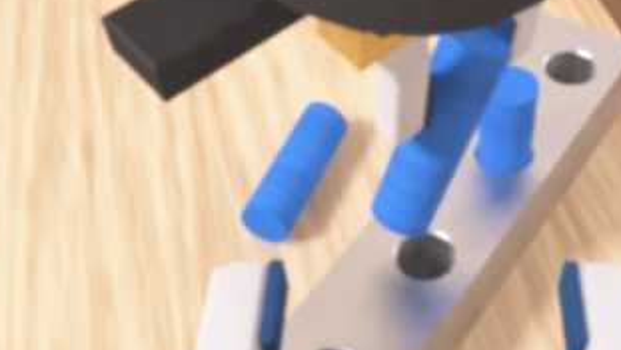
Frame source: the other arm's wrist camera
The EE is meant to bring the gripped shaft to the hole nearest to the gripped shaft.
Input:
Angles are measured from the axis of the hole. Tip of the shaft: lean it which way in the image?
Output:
Right
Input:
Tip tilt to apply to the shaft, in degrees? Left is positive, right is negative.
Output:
-24°
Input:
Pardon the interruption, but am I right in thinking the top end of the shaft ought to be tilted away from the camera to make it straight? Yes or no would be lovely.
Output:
No
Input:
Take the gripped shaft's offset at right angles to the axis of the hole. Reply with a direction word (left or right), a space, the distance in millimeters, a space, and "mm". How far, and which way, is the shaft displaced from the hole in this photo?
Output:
left 5.4 mm
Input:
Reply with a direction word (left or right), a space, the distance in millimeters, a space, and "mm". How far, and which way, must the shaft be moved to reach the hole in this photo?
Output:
right 5.4 mm
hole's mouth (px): [425, 255]
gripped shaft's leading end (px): [400, 216]
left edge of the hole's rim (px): [395, 256]
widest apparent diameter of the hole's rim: 60 px
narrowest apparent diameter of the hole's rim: 47 px
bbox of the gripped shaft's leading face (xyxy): [370, 196, 429, 237]
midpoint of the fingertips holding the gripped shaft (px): [455, 92]
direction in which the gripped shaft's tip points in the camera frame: [-0.36, 0.68, 0.64]
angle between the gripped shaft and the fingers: 28 degrees
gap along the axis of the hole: 14.0 mm
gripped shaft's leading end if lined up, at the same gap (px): [423, 216]
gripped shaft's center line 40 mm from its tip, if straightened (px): [388, 71]
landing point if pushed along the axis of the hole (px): [403, 254]
